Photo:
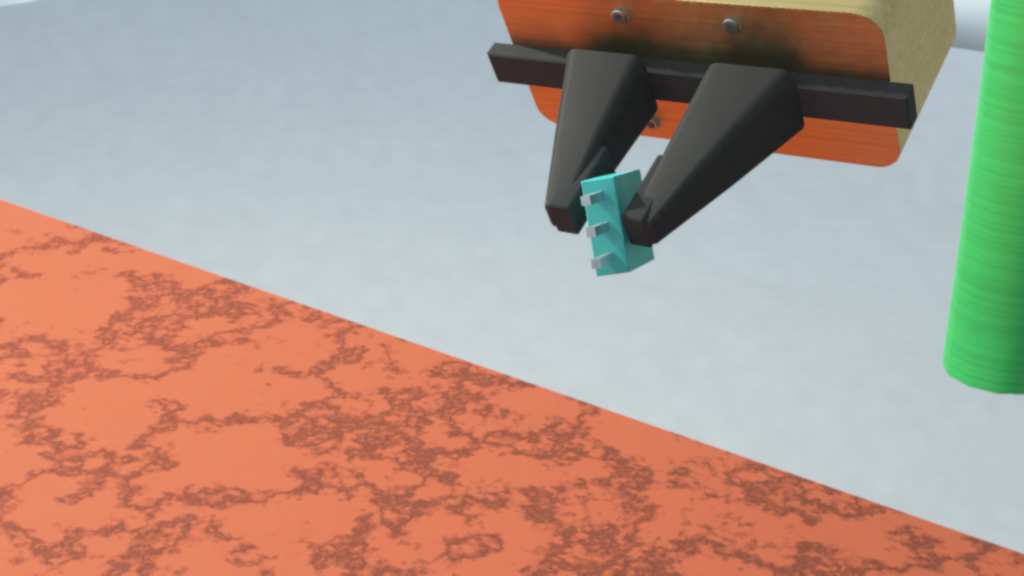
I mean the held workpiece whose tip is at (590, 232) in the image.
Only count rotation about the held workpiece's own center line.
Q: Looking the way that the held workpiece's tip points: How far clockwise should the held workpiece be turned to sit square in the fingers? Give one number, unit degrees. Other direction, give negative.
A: -15
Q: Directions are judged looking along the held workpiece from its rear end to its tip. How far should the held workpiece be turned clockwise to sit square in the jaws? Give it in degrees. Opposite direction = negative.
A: -15
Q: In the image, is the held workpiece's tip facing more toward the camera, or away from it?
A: Toward
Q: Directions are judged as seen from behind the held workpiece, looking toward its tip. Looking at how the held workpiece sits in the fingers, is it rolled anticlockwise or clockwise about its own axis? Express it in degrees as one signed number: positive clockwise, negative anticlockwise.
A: 15
